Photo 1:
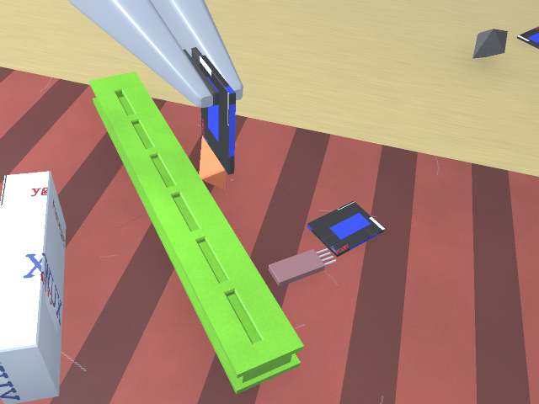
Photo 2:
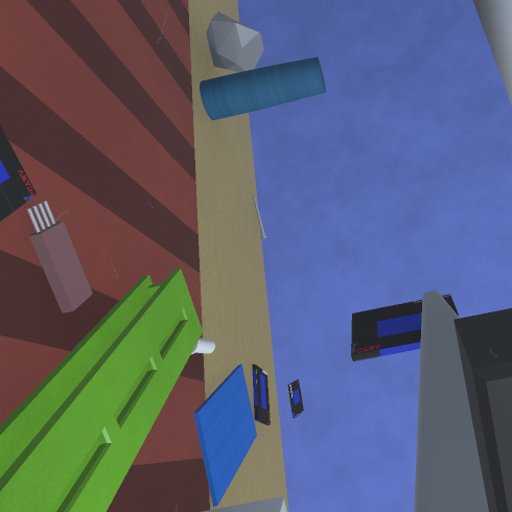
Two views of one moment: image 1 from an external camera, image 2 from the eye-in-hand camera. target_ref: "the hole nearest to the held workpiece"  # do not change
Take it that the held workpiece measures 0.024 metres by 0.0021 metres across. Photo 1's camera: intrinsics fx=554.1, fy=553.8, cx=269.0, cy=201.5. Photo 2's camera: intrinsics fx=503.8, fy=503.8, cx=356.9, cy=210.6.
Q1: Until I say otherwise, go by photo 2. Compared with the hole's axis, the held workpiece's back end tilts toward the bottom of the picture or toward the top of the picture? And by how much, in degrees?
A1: 0 degrees

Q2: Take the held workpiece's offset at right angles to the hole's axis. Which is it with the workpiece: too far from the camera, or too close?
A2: Too far from the camera, 5.3 mm.

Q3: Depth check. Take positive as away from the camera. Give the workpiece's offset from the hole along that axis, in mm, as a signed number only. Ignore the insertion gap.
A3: +5.3

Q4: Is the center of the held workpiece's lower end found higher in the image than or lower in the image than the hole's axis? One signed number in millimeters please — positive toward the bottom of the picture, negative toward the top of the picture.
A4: -2.9

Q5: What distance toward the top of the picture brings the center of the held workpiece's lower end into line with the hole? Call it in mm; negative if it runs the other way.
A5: -2.9

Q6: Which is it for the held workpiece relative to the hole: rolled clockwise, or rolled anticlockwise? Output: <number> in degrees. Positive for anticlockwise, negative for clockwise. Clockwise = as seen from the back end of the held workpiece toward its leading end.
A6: 0
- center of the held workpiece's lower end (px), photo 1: (217, 153)
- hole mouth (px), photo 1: (212, 258)
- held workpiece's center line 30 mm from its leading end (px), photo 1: (216, 79)
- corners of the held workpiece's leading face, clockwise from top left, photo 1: (201, 135), (207, 133), (234, 173), (228, 175)
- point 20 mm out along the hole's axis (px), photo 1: (211, 228)
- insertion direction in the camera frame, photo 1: [-0.07, 0.71, 0.70]
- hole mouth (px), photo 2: (137, 389)
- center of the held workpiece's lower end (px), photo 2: (352, 335)
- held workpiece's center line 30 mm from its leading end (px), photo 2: (451, 316)
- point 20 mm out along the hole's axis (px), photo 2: (203, 376)
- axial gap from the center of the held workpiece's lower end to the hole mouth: 64.5 mm
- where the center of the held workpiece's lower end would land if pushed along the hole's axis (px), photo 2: (145, 377)
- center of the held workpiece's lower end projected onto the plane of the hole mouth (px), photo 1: (217, 268)

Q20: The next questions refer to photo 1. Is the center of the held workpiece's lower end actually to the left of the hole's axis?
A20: no

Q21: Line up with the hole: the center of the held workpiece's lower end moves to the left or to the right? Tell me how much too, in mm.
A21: left, 2.2 mm
